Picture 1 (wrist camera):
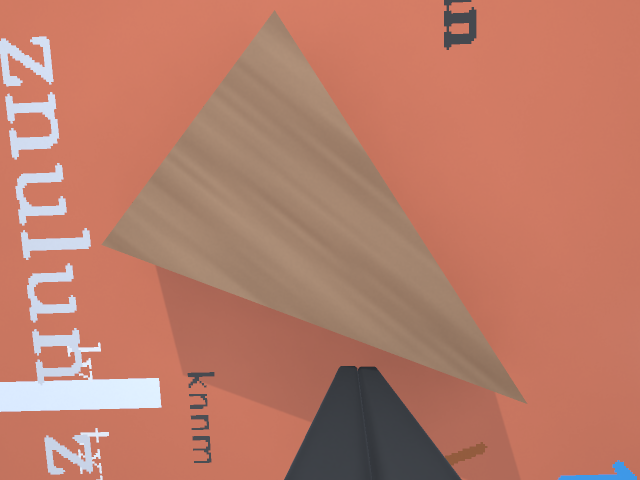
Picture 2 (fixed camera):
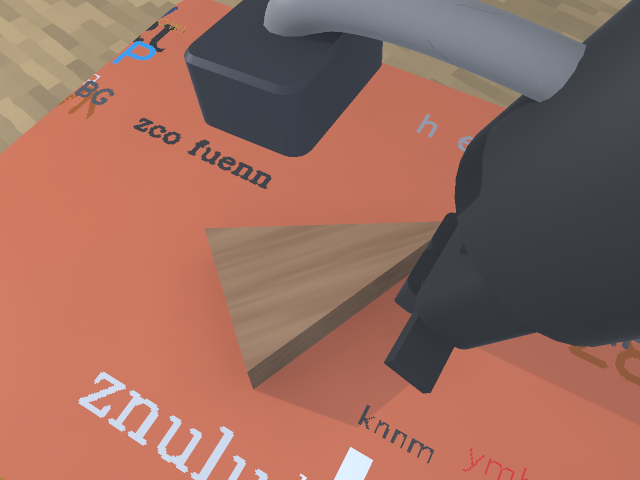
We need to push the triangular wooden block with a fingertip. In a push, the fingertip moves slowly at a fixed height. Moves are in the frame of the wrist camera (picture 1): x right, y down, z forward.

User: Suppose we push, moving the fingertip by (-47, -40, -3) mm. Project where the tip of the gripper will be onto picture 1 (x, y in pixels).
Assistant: (188, 234)

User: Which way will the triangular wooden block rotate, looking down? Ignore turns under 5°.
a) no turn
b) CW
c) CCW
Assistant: b

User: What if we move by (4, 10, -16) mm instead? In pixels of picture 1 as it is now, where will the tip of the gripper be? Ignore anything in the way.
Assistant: (378, 441)
